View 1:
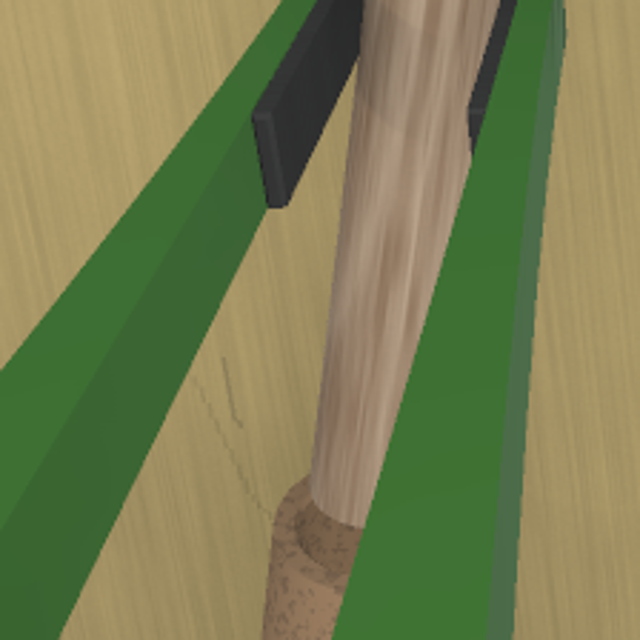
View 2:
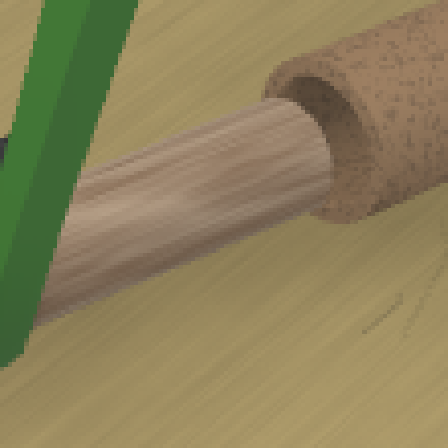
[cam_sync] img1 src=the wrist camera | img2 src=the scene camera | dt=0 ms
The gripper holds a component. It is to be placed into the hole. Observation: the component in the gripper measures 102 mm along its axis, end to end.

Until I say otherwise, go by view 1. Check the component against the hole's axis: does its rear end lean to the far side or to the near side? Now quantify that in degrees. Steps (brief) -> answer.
If it were straight, the component would be seen about 51° from end-on
It's seen about 51° from end-on
Its rear end leans 51 - 51 = 0°
=> 0 degrees
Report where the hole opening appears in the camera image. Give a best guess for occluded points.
[372, 520]
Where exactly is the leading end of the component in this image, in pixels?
[376, 486]
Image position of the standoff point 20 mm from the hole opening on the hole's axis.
[387, 401]
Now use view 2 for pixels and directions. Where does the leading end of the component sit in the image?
[293, 152]
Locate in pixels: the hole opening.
[320, 141]
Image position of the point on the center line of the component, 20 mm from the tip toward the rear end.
[198, 191]
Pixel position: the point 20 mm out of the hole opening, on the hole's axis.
[226, 180]
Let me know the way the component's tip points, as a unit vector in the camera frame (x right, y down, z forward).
[0.83, -0.31, 0.47]
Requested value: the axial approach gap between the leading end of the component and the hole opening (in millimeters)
5.7
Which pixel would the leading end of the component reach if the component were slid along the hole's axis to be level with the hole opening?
[320, 141]
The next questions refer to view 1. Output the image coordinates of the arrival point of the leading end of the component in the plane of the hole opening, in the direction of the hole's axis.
[372, 519]
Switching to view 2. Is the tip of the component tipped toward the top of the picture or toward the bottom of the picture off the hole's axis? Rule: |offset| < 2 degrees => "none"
none
